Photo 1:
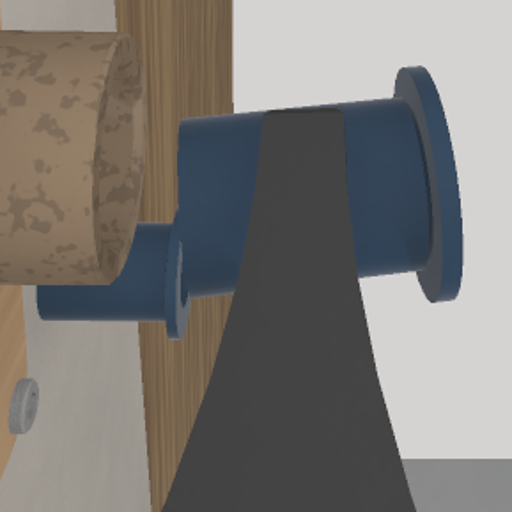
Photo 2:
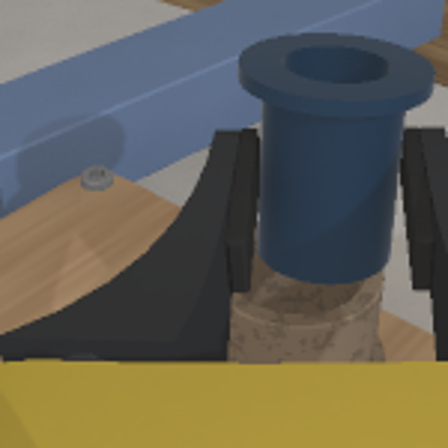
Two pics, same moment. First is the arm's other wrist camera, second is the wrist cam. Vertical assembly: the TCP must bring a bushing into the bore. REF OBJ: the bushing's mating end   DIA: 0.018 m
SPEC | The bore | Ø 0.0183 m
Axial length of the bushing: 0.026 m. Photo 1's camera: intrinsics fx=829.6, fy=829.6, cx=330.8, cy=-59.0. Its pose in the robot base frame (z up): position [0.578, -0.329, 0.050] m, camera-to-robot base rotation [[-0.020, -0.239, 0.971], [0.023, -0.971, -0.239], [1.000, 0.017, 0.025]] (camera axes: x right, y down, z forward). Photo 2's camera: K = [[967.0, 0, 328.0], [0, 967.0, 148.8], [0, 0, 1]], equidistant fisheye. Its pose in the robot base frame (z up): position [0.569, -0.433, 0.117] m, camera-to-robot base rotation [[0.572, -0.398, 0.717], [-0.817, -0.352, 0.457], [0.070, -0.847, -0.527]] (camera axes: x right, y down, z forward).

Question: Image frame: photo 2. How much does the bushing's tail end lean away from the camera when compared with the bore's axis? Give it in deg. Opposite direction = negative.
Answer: 7

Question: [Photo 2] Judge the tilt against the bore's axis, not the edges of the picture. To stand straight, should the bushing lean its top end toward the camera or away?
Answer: toward

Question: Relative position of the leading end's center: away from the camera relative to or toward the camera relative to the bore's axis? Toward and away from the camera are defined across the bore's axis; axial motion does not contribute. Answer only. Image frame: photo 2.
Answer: Toward

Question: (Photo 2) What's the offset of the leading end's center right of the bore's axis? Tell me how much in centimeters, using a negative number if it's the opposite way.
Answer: 0.37

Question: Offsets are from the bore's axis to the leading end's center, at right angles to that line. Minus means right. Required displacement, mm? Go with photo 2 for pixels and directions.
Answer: 3.7 mm

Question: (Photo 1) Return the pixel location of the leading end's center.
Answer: [187, 206]

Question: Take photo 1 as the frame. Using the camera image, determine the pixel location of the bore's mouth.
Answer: [123, 154]

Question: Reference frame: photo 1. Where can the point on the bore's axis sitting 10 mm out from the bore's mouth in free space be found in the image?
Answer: [219, 155]

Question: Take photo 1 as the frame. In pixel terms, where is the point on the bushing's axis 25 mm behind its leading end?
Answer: [421, 180]

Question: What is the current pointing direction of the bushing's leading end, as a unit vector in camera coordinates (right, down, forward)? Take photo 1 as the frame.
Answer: [-0.99, 0.08, -0.10]

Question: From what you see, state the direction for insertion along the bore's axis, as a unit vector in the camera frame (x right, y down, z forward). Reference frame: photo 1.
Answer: [-1.00, -0.02, -0.02]

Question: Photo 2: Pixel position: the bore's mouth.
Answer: [295, 267]

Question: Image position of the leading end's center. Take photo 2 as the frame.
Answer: [323, 248]

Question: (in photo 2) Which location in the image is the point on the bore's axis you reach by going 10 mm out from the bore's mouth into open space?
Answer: [299, 209]

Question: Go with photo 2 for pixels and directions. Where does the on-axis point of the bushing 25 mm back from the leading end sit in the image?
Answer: [336, 73]

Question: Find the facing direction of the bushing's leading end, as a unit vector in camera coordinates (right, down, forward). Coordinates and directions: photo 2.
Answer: [-0.06, 0.91, 0.42]

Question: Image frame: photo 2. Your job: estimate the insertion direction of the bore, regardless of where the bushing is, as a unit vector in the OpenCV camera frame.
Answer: [-0.07, 0.85, 0.53]

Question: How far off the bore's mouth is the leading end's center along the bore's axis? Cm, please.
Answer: 0.68 cm

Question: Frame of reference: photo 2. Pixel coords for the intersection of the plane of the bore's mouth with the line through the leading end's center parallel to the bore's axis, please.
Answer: [320, 286]

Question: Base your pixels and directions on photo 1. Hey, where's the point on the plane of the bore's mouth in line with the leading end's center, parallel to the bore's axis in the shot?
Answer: [122, 205]

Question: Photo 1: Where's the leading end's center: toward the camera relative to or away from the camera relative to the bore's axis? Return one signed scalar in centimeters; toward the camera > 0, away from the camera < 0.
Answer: -0.15

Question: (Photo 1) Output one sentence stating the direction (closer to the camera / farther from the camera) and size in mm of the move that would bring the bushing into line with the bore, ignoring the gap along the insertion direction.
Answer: Move it 1.5 mm closer to the camera.
